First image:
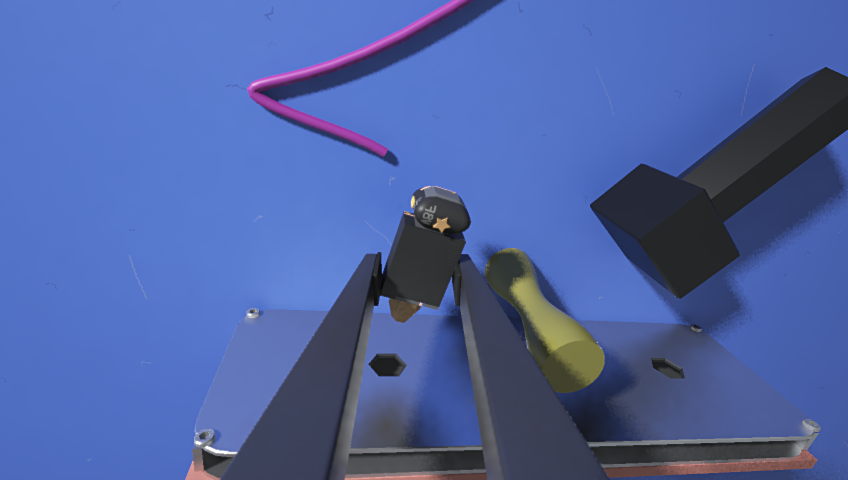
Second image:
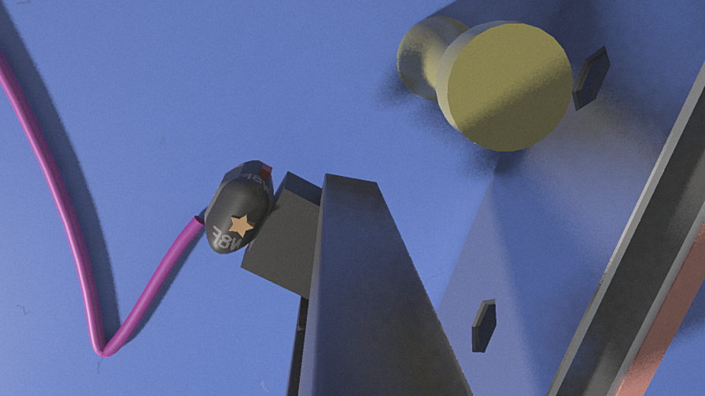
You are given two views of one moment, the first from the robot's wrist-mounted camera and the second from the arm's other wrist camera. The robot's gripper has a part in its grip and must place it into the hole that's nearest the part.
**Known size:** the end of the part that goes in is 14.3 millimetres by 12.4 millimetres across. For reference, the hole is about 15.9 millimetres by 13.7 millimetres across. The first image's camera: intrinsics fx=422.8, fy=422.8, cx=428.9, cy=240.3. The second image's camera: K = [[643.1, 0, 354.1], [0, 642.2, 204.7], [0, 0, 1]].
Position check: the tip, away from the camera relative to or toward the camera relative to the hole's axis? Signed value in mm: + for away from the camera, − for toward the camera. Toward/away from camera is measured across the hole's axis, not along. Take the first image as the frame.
3.7

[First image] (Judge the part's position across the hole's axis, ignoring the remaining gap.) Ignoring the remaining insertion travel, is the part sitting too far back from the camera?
Yes.

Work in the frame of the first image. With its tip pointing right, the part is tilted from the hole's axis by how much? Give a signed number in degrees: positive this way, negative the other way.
-11

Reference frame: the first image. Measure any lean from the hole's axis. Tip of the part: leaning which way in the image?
Left

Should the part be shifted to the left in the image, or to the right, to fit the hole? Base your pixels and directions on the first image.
It should be shifted to the left.

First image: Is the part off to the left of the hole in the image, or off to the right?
It's off to the right.

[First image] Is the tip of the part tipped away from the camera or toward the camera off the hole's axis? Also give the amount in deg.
Toward, 1 deg

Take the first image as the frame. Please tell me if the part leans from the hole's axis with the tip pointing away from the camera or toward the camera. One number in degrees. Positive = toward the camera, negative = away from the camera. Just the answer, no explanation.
1

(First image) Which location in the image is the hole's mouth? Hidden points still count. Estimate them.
[387, 364]

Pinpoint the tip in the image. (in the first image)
[399, 317]

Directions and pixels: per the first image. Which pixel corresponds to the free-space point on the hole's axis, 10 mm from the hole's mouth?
[390, 346]

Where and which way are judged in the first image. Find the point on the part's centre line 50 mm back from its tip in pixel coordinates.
[438, 215]

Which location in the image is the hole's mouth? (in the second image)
[483, 325]

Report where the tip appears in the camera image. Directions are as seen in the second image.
[409, 289]

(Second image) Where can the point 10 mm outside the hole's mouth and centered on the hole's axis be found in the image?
[450, 316]

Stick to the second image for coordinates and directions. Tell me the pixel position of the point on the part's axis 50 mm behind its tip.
[248, 210]

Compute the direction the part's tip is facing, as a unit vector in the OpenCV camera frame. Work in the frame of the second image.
[0.87, 0.45, 0.21]

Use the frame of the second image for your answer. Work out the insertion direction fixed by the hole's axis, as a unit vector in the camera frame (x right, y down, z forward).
[0.95, 0.29, 0.15]

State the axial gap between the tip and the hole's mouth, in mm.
23.1 mm

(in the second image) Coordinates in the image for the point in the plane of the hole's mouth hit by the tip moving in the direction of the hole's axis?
[484, 311]

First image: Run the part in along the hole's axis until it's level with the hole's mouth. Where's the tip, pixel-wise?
[393, 359]
